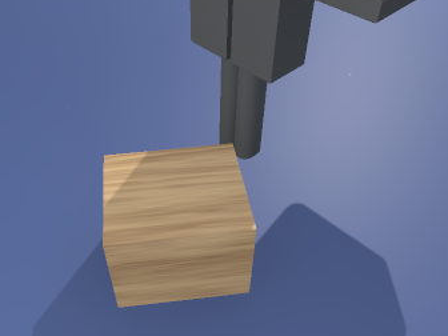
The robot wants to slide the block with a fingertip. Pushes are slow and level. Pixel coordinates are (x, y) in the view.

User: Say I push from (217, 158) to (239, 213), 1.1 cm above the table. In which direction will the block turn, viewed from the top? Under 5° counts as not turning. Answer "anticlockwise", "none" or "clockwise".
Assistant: clockwise
